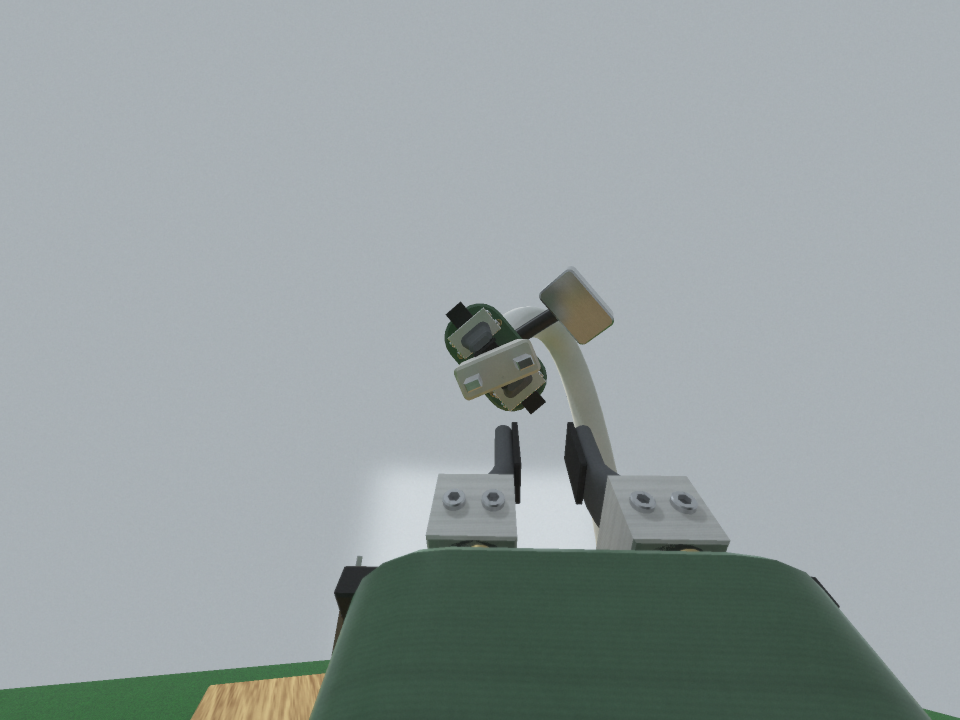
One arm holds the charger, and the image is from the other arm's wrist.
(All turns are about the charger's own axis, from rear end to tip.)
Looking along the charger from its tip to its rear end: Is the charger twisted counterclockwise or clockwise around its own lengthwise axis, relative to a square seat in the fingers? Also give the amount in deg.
18° clockwise
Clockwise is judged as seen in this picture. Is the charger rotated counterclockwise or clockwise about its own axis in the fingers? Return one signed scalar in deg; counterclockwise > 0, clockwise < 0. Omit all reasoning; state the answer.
-18
